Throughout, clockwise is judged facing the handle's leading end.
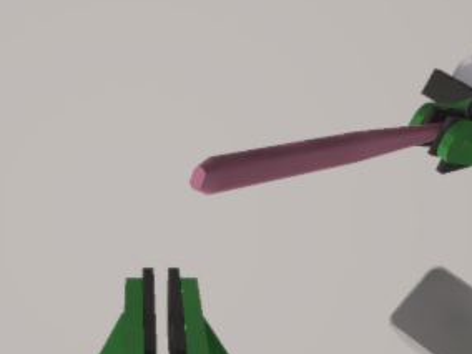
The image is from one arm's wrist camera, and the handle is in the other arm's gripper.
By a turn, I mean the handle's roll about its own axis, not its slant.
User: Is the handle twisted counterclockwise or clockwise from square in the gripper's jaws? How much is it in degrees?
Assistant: 0.2° clockwise

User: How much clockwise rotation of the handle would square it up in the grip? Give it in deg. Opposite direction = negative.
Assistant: -0.2
